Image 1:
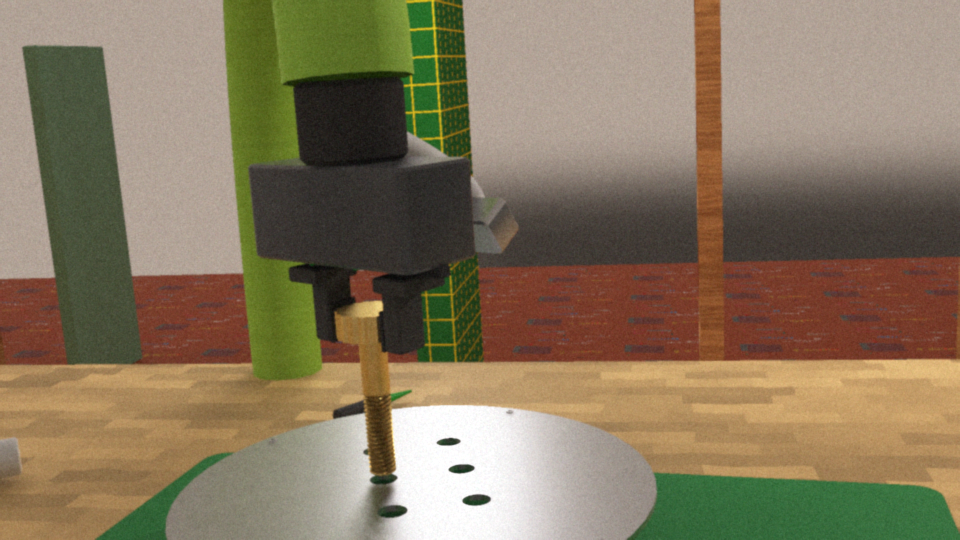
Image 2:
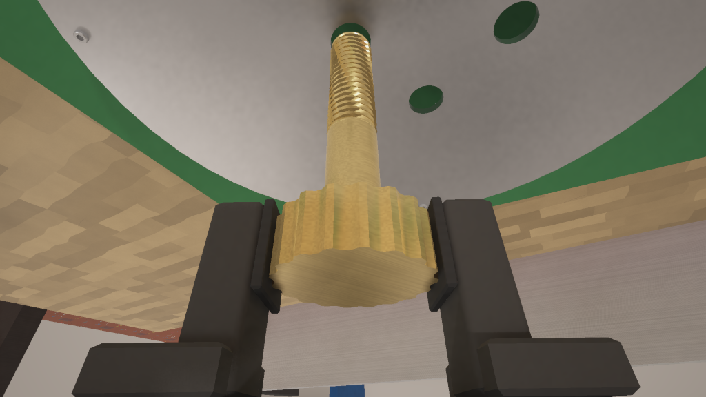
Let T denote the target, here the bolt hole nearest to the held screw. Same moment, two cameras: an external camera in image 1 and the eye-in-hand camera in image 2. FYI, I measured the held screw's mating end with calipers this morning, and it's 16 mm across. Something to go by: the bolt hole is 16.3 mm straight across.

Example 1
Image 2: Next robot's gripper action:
It's lined up and straight, so slide it straight in.
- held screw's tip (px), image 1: x=383, y=470
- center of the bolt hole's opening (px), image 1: x=383, y=478
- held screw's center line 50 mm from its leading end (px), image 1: x=376, y=386
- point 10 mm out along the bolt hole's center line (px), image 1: x=382, y=462
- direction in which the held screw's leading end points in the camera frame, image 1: [0.06, 0.98, 0.20]
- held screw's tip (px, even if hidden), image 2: x=350, y=50
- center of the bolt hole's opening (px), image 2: x=350, y=43
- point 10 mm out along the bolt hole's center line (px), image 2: x=350, y=57
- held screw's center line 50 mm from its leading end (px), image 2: x=352, y=143
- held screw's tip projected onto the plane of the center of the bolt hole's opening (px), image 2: x=350, y=43
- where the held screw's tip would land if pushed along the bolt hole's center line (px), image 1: x=383, y=478
